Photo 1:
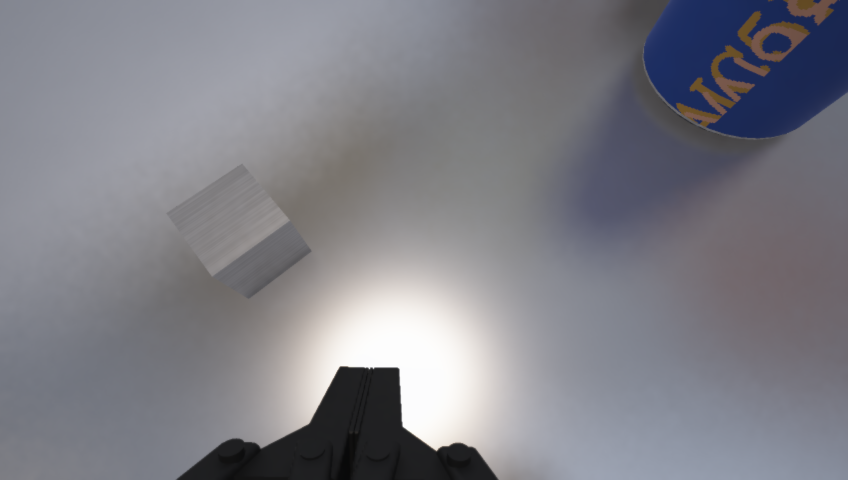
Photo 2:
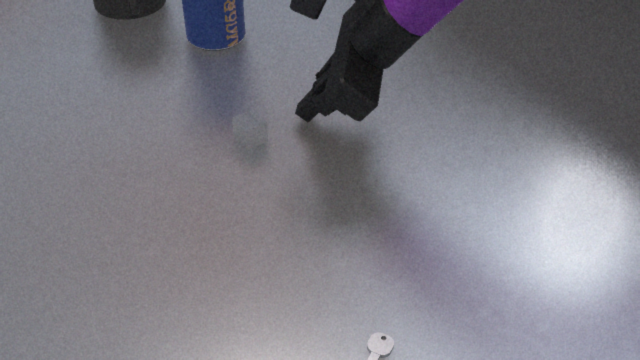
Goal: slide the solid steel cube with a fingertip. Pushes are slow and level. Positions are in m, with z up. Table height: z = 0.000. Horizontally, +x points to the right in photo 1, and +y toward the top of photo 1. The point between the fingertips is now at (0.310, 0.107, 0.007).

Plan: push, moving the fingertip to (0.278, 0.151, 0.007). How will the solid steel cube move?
It slides, and turns counterclockwise by about 20° (seen from above).
